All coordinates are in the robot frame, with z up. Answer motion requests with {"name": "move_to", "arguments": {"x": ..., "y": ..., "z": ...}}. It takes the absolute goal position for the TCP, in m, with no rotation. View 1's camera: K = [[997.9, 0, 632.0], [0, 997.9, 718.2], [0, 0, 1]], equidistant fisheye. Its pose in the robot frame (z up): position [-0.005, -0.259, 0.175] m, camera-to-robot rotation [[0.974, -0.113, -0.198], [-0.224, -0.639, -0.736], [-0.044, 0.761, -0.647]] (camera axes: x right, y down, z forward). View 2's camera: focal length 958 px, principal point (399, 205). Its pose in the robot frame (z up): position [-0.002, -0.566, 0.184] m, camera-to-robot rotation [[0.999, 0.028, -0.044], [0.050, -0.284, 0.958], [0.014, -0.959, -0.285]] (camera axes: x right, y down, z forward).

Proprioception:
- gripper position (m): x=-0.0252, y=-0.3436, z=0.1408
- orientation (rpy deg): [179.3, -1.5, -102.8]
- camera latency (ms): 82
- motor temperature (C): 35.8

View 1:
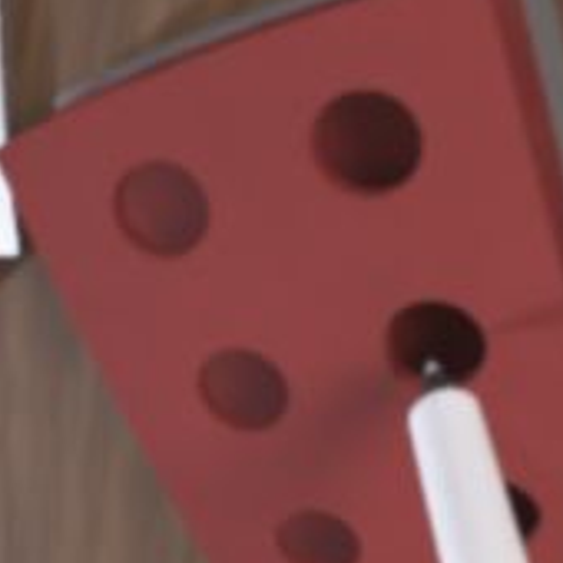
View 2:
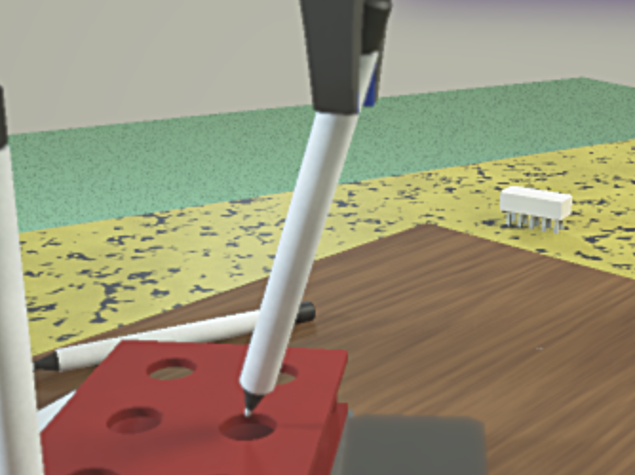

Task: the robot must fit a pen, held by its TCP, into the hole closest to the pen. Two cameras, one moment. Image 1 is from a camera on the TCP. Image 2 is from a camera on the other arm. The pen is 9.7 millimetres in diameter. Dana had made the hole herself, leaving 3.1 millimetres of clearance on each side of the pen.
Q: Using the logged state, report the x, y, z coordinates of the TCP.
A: x=-0.0252, y=-0.3436, z=0.1408
